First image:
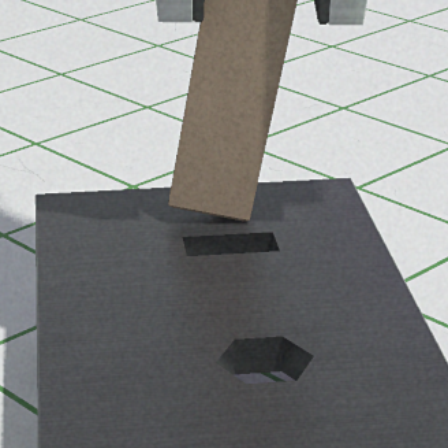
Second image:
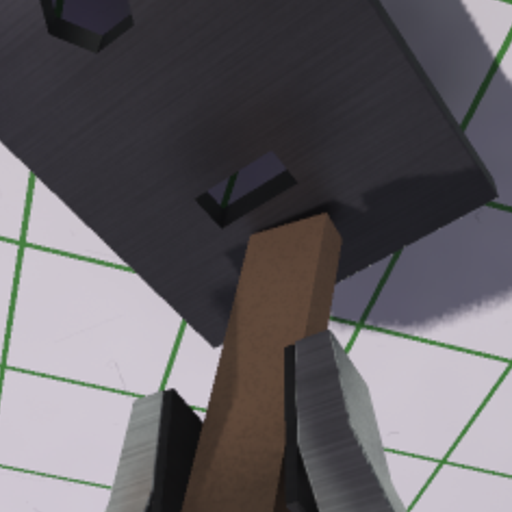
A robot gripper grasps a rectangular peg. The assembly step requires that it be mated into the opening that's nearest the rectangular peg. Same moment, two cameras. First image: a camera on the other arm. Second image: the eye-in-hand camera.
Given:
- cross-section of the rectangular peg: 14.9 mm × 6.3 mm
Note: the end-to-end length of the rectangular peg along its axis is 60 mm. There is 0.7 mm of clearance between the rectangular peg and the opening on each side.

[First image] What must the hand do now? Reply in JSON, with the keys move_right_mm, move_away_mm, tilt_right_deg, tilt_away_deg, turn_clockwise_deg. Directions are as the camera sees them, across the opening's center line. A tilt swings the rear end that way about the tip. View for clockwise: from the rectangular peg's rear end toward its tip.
{"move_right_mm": 3.9, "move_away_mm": -11.2, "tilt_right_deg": -11, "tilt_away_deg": -2, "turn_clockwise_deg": -8}
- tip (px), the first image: x=208, y=209
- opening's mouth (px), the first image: x=230, y=243
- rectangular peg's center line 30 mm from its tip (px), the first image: x=241, y=42
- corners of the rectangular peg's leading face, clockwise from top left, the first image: x=172, y=197, x=245, y=210, x=245, y=221, x=171, y=207
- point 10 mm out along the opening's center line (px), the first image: x=230, y=190
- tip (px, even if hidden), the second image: x=296, y=234
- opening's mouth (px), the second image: x=245, y=191
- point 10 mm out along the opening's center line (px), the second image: x=244, y=225
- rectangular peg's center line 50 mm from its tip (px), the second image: x=246, y=476
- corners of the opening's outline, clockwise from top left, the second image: x=194, y=199, x=271, y=150, x=298, y=182, x=221, y=229
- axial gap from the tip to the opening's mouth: 1.5 mm
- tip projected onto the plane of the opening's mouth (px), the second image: x=296, y=229
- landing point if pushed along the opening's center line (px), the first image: x=208, y=217

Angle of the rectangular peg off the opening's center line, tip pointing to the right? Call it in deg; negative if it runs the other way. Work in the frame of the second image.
9

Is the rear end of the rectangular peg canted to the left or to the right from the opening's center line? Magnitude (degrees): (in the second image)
left, 9°
